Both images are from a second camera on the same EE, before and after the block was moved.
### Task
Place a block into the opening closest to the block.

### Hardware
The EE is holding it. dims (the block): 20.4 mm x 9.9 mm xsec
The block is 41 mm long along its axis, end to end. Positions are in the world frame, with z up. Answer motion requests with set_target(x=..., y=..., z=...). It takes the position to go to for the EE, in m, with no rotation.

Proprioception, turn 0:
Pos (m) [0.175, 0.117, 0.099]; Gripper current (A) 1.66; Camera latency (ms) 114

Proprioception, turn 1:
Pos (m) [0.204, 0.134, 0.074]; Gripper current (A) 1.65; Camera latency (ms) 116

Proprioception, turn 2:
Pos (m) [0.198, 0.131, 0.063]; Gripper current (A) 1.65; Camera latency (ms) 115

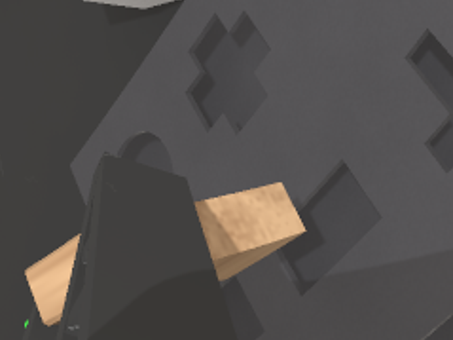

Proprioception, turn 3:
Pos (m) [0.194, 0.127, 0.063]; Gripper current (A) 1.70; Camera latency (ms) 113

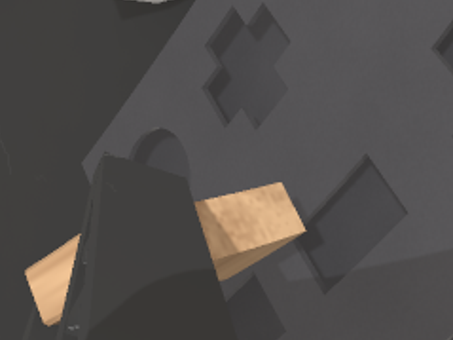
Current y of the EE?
0.127 m
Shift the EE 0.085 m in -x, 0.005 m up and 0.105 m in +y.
set_target(x=0.109, y=0.232, z=0.068)
